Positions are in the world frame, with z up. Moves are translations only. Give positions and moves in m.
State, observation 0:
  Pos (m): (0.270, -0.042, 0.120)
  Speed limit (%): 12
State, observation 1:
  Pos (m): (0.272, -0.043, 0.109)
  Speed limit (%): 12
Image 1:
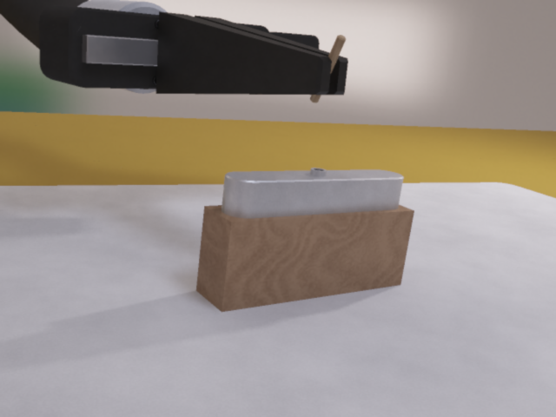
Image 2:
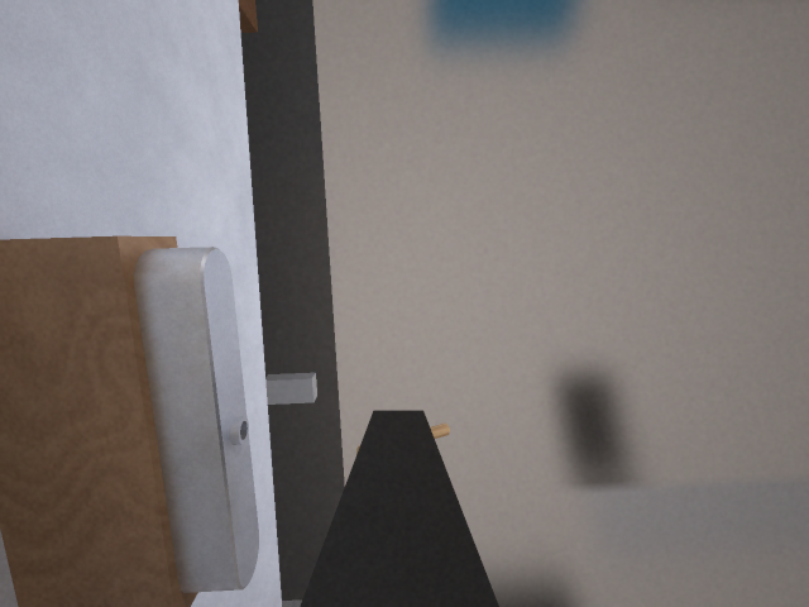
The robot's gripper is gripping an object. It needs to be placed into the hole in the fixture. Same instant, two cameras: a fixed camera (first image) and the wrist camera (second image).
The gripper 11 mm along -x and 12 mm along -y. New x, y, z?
(0.261, -0.055, 0.109)
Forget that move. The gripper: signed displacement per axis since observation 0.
(0.002, -0.001, -0.011)
